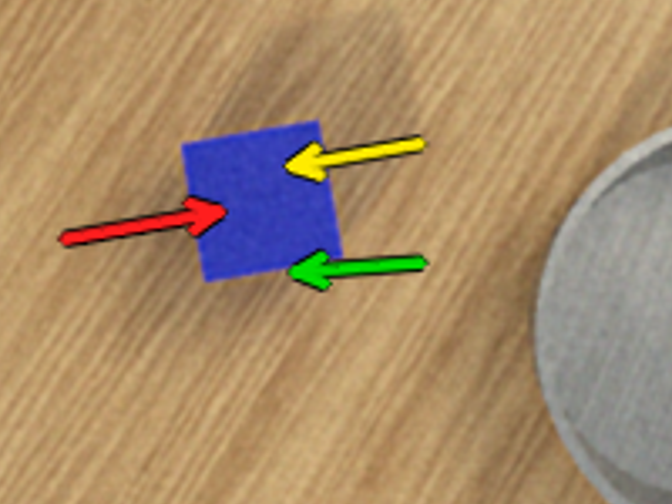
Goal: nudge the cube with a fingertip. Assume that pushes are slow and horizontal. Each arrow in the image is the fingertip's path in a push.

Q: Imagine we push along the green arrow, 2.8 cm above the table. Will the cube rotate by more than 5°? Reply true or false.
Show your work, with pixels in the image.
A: The push goes from (420, 262) to (296, 272).
In the image, it goes mostly left.
The center of mass is at (260, 203).
The push's line passes below the center of mass.
Pushing left, below the center of mass, turns it clockwise.
Answer: true
